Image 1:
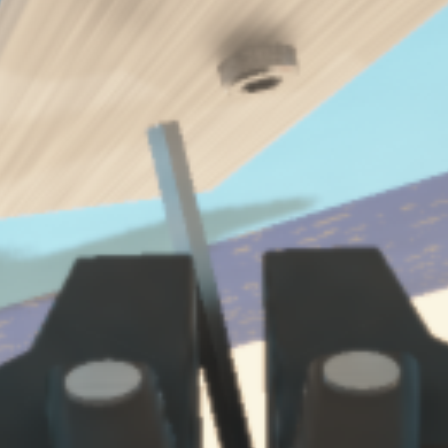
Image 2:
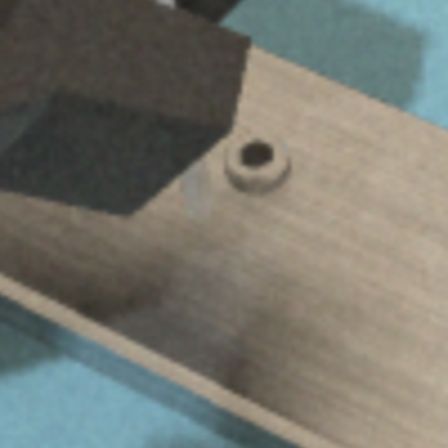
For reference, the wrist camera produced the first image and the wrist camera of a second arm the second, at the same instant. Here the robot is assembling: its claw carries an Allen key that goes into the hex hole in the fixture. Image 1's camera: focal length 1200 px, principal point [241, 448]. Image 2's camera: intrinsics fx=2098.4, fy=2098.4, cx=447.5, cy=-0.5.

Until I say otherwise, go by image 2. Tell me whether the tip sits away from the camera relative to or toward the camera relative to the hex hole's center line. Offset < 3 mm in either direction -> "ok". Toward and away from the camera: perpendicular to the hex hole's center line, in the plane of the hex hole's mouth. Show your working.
Image 2: tip at [201, 207], hex hole at [255, 154]
Image 1: tip at [162, 126], hex hole at [262, 84]
Let g be the gap along the axis, d the offset away from image 2's camera, and s the offset to the right in image 2
s ≈ -6.2 mm
In image 2 it looks -4.3 mm out along the axis: 0.63 g + 0.78 d + 0.02 s = -4.3
In image 1 it looks 1.3 mm out along the axis: 0.96 g - 0.07 d + 0.27 s = 1.3
Solving: g = 2.6 mm, d = -7.4 mm
Answer: toward
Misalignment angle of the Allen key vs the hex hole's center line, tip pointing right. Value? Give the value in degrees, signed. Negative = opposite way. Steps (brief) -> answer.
Tip at [201, 207]
10 mm back along its center line: [187, 143]
If it were straight, that would be at [189, 143]
The difference has a component of 2.2 px left
At about 10.68 px/mm, that's 2.2 / 10.68 = 0.2 mm
Its rear end leans asin(0.2 / 10) = 1° that way, so its tip points right
Answer: 1
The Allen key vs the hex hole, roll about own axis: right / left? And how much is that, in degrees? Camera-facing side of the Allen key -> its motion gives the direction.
Hard to tell from this view: somewhere between 14° right and 47° right. A closer look or another angle would help.
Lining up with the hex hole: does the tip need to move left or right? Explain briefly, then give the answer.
Tip at [201, 207], hex hole at [255, 154]
Gap along the axis ≈ 2.6 mm
Pushed straight in, it lands at [204, 223]
Its miss has a component of 62.3 px left
Scale that way ≈ 10.05 px/mm
Offset = 62.3 / 10.05 = 6.2 mm
Answer: right
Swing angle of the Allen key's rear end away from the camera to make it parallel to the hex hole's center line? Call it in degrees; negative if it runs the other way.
-1
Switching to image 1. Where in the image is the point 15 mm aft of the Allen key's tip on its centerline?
[203, 303]
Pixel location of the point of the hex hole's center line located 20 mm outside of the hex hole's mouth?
[313, 313]
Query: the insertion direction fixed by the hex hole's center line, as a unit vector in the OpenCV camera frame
[-0.22, -0.98, 0.00]
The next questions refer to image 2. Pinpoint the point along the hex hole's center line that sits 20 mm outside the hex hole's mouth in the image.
[236, 23]
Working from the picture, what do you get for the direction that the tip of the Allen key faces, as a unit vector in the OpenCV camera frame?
[0.05, 0.68, 0.73]
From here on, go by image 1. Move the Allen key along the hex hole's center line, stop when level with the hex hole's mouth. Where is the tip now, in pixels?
[155, 96]
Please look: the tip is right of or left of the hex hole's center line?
left
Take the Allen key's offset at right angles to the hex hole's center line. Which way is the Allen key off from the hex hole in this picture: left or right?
left
